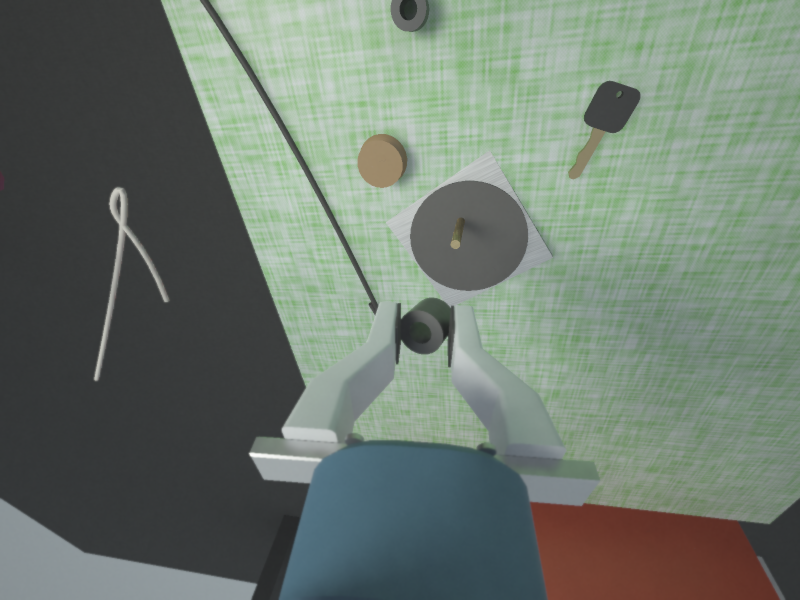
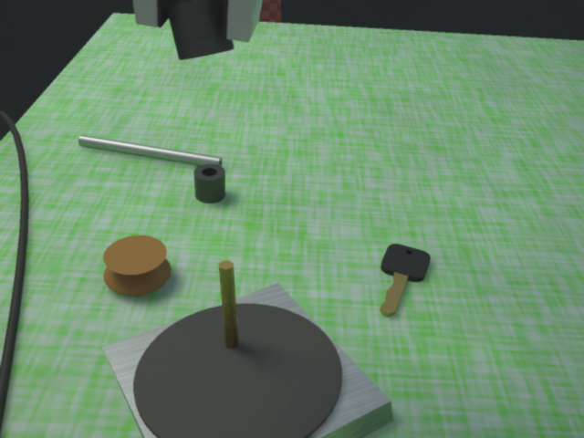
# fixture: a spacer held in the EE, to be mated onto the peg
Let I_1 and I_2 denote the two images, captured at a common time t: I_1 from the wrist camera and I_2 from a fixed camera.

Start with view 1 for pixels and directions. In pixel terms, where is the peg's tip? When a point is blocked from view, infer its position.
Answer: (455,244)
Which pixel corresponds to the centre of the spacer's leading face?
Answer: (434,317)
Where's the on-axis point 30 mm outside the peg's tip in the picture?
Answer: (450,263)
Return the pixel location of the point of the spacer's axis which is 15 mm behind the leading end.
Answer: (422,330)
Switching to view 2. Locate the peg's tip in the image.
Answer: (226,264)
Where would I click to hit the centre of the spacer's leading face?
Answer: (206,54)
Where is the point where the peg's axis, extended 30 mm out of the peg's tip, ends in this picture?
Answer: (221,204)
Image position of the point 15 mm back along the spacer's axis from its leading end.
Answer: (196,10)
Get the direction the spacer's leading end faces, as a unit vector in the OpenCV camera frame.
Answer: [0.19, 0.93, 0.32]
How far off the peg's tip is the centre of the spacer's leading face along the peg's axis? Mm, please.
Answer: 91 mm
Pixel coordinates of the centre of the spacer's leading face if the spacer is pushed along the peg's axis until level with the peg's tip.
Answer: (222,262)
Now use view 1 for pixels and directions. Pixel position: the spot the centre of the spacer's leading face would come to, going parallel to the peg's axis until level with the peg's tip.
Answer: (453,242)
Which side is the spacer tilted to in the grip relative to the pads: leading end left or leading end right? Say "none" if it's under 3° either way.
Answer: Right
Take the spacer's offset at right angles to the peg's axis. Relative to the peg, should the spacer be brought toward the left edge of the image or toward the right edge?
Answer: It should be brought toward the right edge.
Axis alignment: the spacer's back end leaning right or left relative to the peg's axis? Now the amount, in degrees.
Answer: Left, 13°
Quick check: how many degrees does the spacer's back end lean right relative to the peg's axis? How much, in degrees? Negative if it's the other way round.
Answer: -13
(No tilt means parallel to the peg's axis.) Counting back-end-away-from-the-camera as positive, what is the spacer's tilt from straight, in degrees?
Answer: -10 degrees
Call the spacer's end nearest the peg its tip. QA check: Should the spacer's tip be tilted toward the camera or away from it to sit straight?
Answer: The tip should be tilted 10° toward the camera.
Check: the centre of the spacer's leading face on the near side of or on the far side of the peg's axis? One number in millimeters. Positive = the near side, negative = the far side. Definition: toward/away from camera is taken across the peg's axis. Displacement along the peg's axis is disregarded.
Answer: 1
